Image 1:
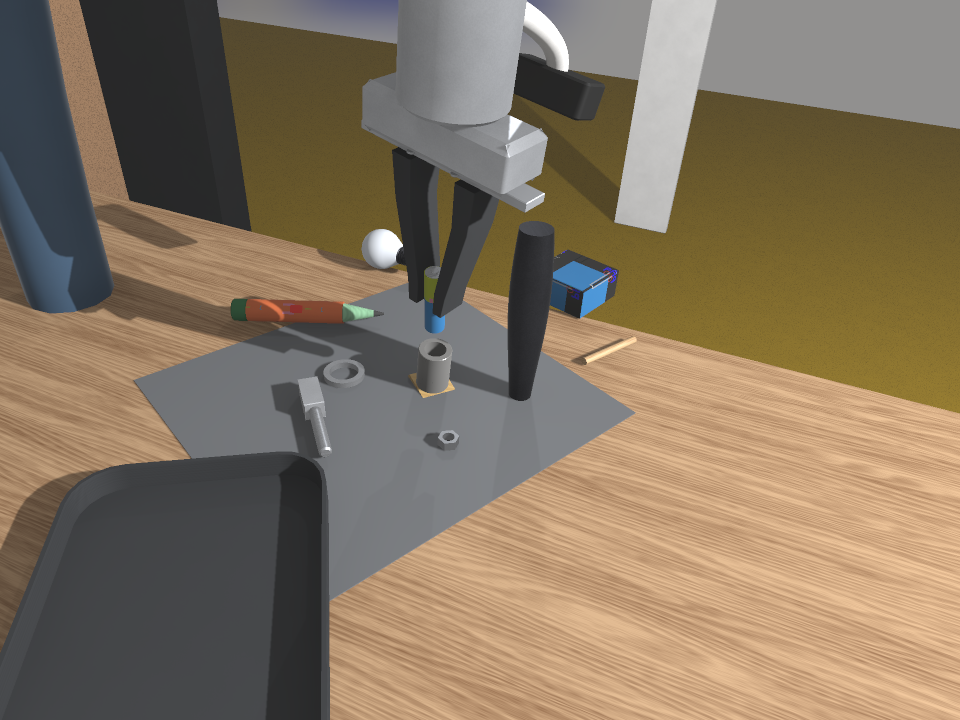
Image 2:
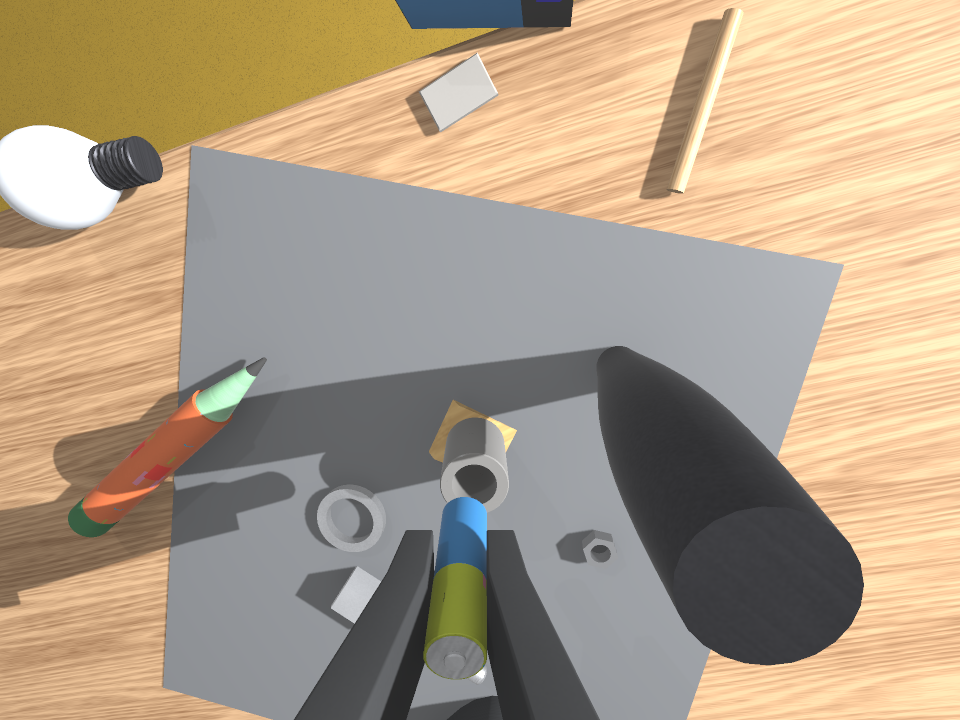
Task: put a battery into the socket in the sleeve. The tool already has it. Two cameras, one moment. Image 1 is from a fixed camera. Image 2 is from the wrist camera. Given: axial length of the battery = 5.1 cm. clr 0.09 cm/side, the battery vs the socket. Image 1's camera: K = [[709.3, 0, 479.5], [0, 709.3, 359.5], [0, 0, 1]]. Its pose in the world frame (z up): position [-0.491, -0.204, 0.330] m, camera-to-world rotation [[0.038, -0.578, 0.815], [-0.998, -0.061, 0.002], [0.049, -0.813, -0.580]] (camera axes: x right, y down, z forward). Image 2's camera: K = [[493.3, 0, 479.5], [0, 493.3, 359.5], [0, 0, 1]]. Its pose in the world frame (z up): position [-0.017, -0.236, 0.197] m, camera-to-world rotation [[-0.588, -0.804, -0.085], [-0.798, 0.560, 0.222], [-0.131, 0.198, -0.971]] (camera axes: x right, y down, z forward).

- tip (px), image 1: (434, 326)
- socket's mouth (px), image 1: (435, 349)
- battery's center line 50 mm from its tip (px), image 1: (434, 272)
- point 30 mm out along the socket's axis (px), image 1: (438, 317)
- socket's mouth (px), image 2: (474, 485)
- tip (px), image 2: (464, 515)
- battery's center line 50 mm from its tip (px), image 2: (455, 658)
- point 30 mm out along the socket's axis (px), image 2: (473, 535)
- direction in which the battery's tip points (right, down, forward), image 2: [0.01, -0.34, 0.94]
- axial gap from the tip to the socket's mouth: 19.4 mm
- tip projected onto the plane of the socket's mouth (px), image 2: (466, 484)
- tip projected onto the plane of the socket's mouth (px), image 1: (432, 347)
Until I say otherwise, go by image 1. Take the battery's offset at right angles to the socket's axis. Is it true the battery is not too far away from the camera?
No
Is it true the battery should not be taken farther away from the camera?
Yes
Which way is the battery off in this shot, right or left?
It's off to the left.
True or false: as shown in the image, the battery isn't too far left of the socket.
False
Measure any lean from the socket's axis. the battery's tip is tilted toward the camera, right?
no
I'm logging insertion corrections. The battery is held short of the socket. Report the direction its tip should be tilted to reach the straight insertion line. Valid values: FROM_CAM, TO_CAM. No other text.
TO_CAM
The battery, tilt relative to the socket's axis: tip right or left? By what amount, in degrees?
right, 3.8°
